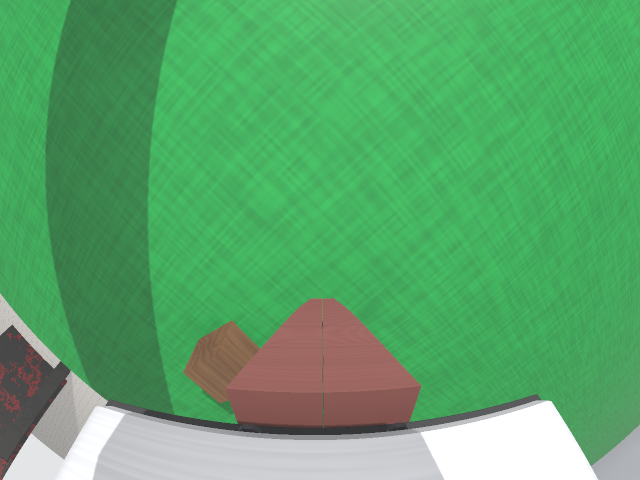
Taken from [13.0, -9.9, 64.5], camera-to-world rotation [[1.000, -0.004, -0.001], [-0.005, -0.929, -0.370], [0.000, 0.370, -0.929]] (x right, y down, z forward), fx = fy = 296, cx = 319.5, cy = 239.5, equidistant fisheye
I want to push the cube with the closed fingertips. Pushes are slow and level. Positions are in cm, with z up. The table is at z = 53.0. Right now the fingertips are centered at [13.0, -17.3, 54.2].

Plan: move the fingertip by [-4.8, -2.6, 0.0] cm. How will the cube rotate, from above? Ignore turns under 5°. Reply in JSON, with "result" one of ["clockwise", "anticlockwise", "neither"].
{"result": "anticlockwise"}

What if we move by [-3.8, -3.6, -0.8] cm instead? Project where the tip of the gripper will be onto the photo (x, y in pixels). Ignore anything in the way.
[250, 357]

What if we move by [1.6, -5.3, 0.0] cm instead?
[351, 390]

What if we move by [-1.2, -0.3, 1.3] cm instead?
[292, 337]
